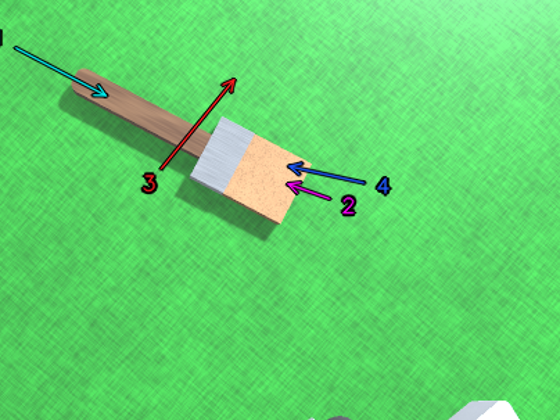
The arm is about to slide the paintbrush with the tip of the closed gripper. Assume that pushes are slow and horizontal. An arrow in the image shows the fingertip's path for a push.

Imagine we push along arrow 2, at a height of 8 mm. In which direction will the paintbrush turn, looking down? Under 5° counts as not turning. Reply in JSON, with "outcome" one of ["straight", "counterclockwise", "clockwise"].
{"outcome": "straight"}
